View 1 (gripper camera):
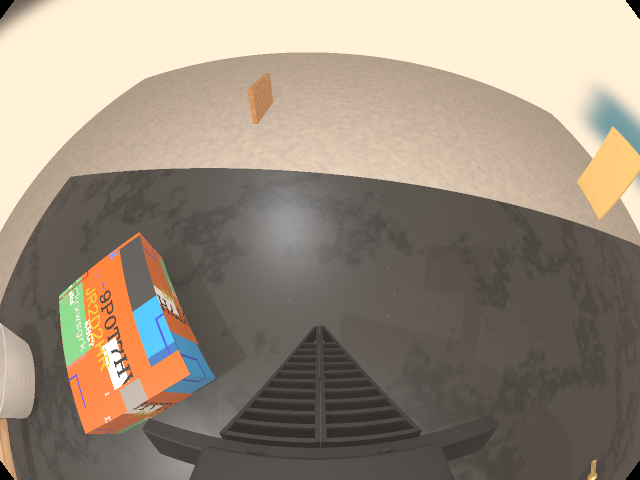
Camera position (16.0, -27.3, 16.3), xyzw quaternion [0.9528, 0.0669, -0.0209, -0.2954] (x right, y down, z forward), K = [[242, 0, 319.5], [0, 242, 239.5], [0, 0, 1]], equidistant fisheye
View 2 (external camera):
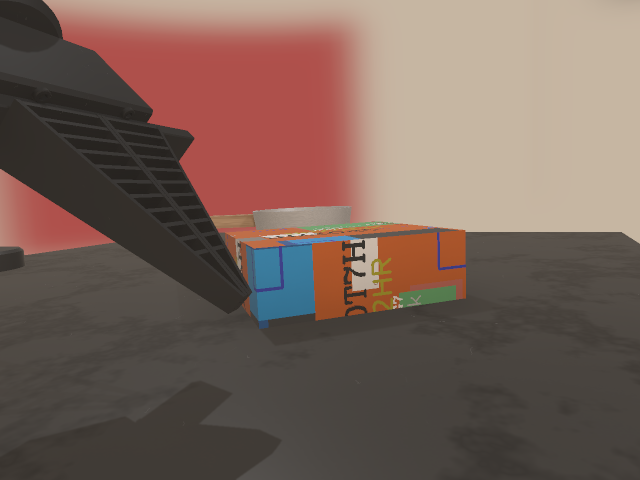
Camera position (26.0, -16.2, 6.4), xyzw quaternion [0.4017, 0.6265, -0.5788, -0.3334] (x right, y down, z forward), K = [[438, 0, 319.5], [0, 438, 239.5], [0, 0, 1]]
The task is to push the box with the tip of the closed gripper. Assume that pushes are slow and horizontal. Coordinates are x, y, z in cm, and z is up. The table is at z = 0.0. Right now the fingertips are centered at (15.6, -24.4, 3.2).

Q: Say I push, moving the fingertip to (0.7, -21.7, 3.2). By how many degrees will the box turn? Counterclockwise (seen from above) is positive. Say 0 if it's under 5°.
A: 19
